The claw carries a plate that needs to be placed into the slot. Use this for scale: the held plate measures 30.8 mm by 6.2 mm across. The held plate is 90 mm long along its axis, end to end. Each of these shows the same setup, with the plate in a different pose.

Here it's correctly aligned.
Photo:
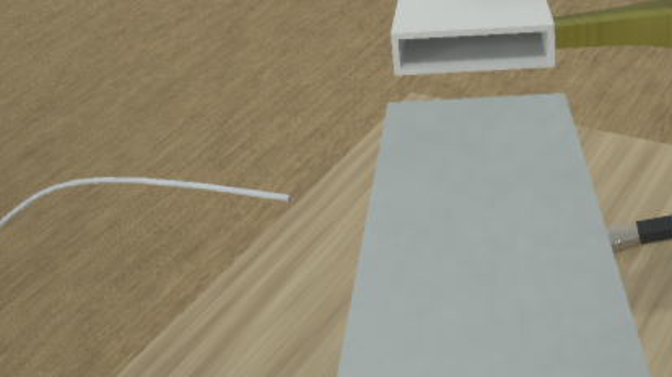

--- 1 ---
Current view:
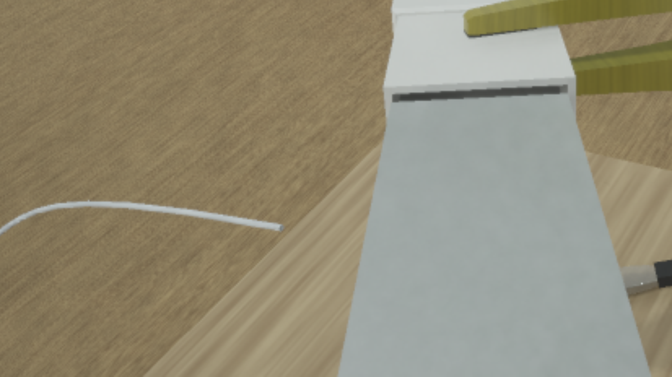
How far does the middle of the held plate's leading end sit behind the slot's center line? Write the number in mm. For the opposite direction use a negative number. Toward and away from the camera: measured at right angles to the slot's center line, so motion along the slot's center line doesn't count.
-0.2
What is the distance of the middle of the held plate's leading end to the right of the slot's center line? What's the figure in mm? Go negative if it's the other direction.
-0.2
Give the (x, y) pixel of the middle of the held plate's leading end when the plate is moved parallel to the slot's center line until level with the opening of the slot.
[479, 105]
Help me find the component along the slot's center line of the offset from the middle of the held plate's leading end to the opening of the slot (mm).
3.0 mm

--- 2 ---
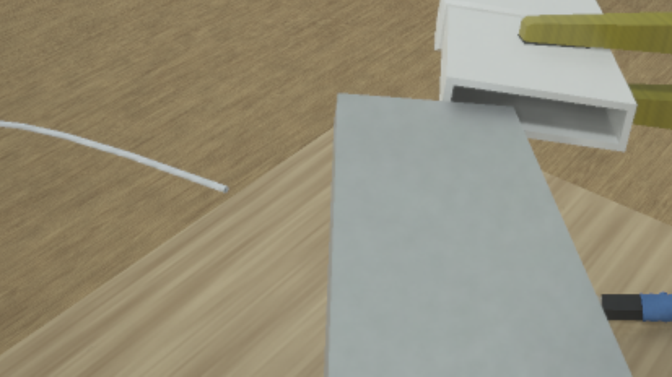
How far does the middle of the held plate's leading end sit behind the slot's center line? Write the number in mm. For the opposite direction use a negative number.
-2.4
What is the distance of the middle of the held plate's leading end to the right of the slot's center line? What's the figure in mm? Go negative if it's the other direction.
-19.8
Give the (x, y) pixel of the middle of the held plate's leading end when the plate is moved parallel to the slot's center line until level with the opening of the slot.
[425, 109]
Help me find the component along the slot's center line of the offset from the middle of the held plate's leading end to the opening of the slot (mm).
2.1 mm

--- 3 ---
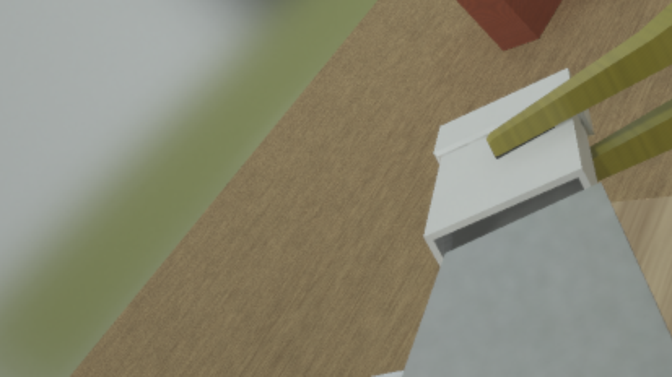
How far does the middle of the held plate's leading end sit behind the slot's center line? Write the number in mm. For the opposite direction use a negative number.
-4.3
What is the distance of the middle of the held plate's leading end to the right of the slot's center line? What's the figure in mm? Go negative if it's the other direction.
3.3
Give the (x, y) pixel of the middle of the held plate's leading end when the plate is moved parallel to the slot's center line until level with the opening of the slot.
[529, 203]
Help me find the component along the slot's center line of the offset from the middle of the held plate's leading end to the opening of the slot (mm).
11.2 mm
